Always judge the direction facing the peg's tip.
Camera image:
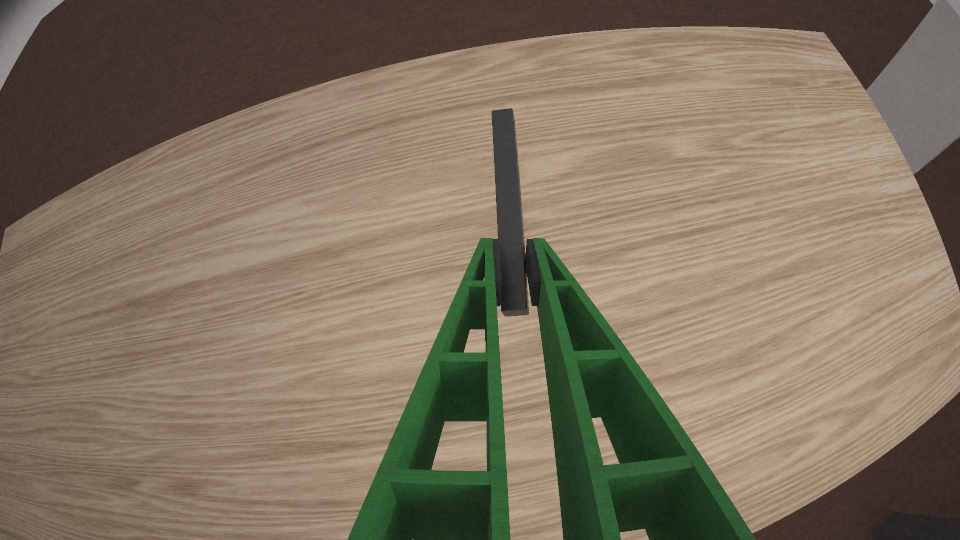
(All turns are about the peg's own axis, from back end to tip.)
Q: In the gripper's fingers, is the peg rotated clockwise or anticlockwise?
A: clockwise
